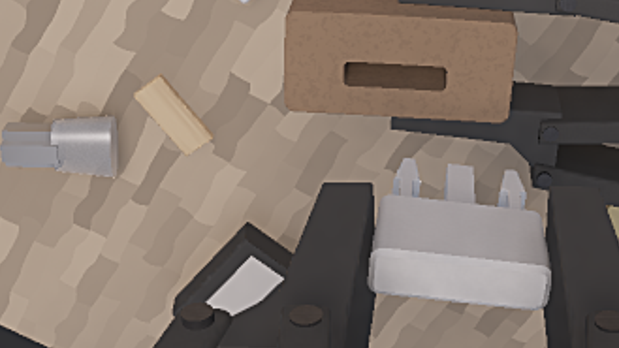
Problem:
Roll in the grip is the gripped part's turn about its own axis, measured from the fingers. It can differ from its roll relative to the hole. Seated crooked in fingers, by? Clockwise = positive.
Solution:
+6°
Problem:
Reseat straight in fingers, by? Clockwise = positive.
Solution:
-6°
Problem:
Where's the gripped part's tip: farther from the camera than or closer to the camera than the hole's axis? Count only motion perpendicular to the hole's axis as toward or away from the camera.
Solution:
Closer
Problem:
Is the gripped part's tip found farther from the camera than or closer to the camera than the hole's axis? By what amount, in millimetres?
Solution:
Closer, 5.0 mm
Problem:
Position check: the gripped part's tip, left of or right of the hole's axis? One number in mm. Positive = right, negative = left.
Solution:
+15.1
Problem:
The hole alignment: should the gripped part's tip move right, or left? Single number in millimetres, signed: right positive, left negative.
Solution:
-15.1
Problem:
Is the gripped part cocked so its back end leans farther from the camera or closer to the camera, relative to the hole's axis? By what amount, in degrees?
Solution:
Closer, 6°
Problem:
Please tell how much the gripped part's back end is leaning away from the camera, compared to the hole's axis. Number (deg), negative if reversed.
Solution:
-6
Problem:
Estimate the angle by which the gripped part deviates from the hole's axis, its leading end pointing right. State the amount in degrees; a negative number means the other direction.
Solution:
+1
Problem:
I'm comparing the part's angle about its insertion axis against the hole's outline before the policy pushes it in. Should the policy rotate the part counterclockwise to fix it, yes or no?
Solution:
Yes.
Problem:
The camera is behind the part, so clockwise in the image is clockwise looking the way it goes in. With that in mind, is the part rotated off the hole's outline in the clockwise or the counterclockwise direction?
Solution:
It's rotated off in the clockwise direction.
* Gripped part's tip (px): [458, 176]
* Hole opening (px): [395, 76]
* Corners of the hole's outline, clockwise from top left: [343, 61], [447, 67], [445, 91], [342, 85]
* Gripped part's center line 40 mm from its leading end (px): [459, 267]
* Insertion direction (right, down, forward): [-0.02, -0.55, 0.84]
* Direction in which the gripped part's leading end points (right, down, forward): [0.00, -0.46, 0.89]
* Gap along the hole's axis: 66.3 mm
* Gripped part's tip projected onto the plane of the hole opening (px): [452, 59]
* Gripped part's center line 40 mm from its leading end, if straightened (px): [465, 286]
